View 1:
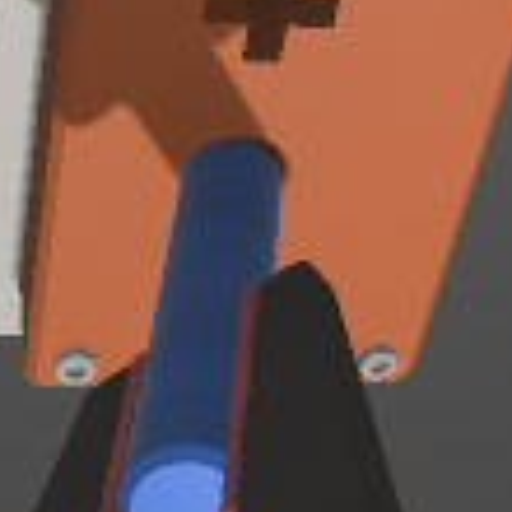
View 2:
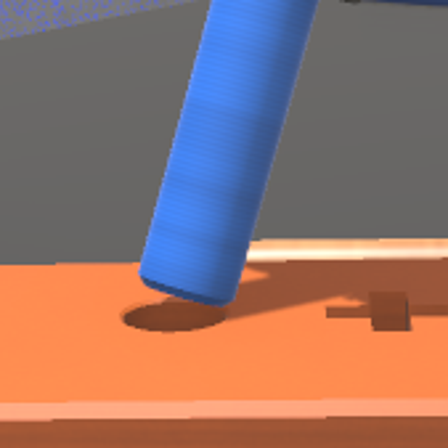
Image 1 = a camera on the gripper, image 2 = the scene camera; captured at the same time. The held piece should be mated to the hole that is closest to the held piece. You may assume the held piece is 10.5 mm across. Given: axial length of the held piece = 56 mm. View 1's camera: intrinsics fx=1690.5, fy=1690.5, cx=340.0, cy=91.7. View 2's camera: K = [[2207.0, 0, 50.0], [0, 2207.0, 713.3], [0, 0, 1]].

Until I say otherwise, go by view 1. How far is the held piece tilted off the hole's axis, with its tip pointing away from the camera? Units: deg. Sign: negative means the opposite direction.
20
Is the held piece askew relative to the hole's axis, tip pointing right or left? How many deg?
right, 8 degrees
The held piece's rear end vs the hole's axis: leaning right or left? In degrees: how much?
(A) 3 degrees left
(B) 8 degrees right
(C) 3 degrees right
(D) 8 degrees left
D
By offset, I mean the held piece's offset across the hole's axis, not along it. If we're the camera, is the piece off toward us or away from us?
toward us
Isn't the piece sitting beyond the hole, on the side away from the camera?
No
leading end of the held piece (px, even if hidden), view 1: (231, 181)
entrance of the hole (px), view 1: (236, 177)
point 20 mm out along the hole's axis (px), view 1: (265, 318)
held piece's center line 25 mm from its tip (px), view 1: (216, 300)
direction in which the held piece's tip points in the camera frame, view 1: [0.00, -0.38, 0.92]
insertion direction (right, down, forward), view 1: [-0.18, -0.65, 0.74]
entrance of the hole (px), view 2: (174, 314)
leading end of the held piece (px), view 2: (183, 295)
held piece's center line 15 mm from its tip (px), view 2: (223, 152)
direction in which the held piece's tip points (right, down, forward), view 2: [-0.26, 0.93, 0.27]
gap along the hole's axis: 1.7 mm
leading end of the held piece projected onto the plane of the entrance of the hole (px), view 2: (184, 311)
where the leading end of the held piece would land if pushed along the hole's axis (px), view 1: (229, 170)
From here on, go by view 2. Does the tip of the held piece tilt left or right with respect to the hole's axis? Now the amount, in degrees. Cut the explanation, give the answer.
left, 17 degrees
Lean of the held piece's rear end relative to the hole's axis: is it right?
yes
